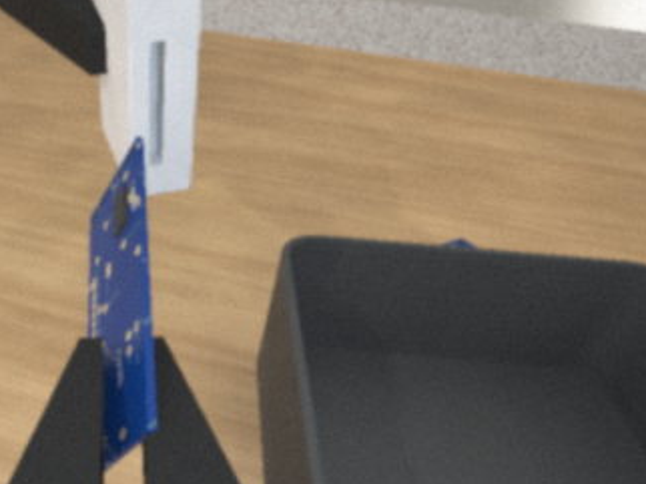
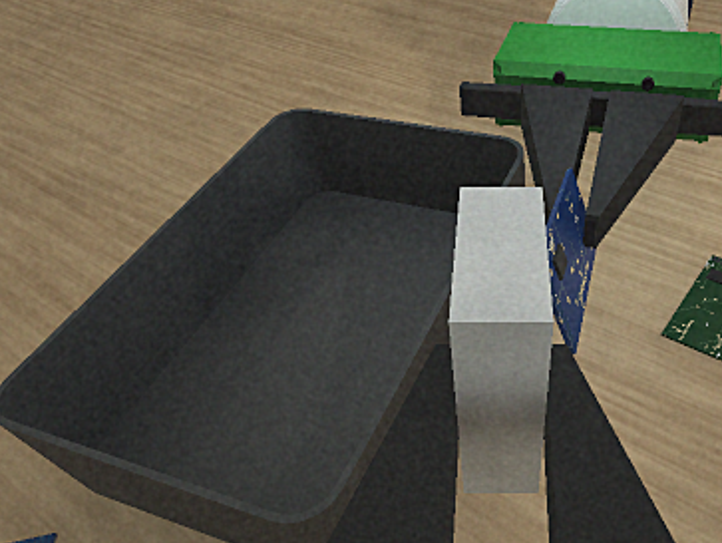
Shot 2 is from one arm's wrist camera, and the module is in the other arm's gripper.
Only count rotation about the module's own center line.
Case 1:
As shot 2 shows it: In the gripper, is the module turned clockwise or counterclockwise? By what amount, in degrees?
Counterclockwise, 24°

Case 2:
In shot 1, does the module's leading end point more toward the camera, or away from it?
Away

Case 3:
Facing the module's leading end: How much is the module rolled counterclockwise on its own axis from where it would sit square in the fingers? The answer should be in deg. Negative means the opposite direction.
24

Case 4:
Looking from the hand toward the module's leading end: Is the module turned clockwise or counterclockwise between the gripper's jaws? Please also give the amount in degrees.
Clockwise, 24°
